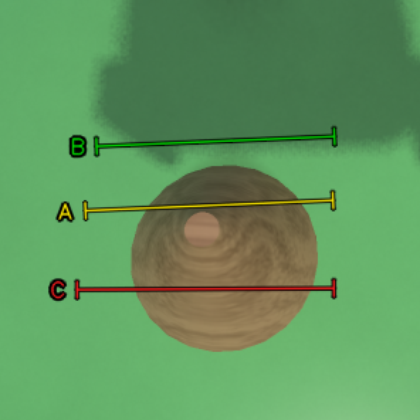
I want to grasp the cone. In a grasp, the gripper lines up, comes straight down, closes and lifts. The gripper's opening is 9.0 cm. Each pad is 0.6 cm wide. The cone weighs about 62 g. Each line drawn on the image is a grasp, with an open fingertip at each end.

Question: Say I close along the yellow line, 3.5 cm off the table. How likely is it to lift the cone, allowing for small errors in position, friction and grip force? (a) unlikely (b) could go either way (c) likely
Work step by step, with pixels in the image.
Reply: Open fingertips: (85, 210) and (333, 200)
Way in: clear.
The fingers overlap it by 1.4 cm from their tips.
They meet a corner or a slope.
That's too steep for friction to hold.
Answer: a
